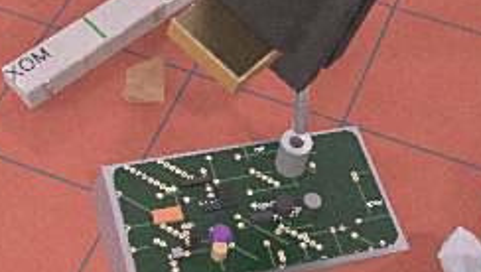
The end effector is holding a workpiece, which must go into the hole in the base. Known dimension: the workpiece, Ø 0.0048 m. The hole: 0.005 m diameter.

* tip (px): [300, 129]
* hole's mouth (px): [296, 141]
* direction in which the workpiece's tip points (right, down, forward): [0.00, 0.65, 0.76]
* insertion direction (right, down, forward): [-0.15, 0.59, 0.79]
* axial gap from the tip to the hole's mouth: 0.007 m
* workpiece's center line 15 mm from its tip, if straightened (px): [308, 101]
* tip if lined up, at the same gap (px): [300, 129]
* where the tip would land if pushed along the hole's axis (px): [296, 141]

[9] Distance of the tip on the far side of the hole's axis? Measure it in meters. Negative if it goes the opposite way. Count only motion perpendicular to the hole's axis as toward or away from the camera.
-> 0.000

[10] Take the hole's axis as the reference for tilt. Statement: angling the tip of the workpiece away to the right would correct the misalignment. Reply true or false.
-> false
